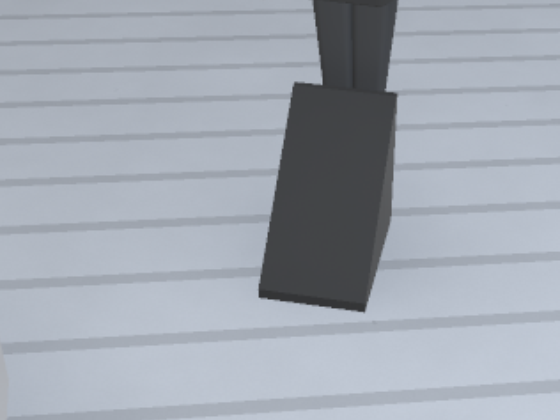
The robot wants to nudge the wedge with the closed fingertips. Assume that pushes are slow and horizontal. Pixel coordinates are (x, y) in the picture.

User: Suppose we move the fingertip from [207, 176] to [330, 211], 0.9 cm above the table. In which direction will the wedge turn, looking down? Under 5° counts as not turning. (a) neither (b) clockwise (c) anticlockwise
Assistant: b
